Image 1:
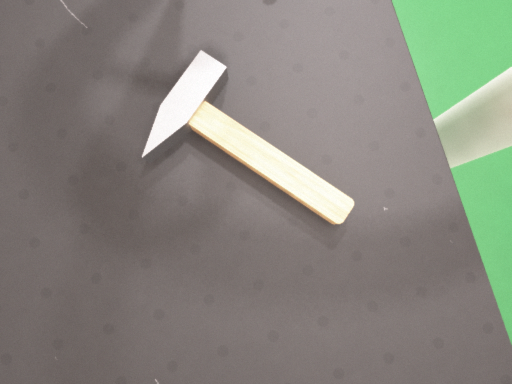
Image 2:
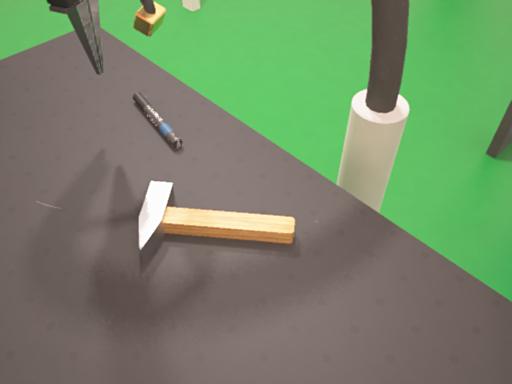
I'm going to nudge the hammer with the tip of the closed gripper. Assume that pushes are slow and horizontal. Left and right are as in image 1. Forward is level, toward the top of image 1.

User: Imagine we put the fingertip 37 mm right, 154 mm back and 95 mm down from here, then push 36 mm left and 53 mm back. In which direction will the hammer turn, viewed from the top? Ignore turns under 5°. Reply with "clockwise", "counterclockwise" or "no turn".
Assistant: no turn
